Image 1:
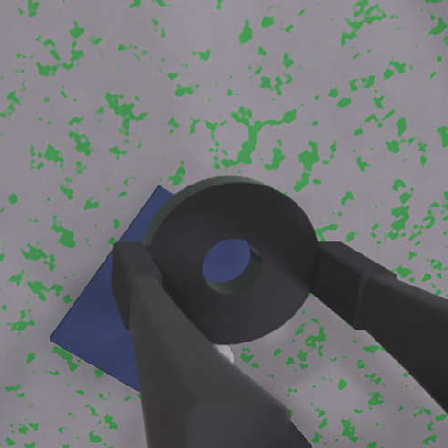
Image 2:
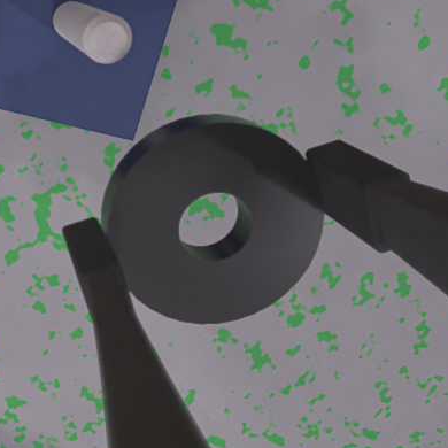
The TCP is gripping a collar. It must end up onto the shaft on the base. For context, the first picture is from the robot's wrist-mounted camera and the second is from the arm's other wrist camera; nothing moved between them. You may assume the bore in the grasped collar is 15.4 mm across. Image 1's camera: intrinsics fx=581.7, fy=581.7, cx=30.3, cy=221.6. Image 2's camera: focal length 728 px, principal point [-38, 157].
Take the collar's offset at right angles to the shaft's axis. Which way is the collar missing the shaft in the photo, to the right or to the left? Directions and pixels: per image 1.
It's missing it to the left.
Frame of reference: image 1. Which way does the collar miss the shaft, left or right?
left
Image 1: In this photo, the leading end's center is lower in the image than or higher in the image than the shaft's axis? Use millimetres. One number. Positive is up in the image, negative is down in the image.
41.4
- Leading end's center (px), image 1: [221, 256]
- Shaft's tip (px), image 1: [217, 362]
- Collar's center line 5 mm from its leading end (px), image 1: [227, 262]
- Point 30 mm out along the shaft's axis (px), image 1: [251, 419]
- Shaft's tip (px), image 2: [108, 39]
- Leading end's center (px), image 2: [202, 213]
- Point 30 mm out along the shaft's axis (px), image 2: [139, 55]
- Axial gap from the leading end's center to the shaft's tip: 14.5 mm
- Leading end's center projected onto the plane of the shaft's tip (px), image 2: [183, 193]
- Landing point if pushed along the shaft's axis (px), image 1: [206, 240]
